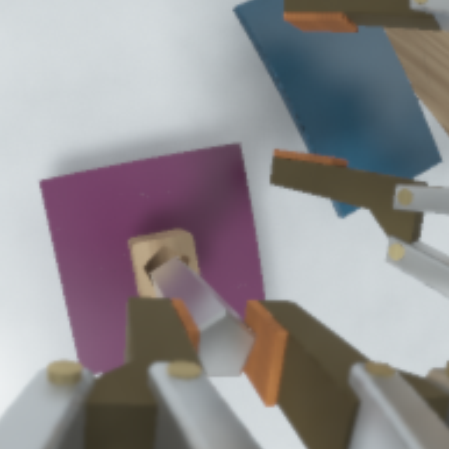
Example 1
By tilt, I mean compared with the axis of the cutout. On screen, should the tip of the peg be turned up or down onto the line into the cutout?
down
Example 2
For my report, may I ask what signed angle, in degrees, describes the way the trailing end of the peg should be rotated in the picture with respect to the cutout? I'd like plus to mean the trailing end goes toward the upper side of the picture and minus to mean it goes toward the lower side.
+2°
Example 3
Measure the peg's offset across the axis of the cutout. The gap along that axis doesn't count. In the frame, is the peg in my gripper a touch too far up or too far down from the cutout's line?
down
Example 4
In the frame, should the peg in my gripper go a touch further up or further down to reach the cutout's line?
up
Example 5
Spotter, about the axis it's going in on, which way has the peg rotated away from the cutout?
Clockwise
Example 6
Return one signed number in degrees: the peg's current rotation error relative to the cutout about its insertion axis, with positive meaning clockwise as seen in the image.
13
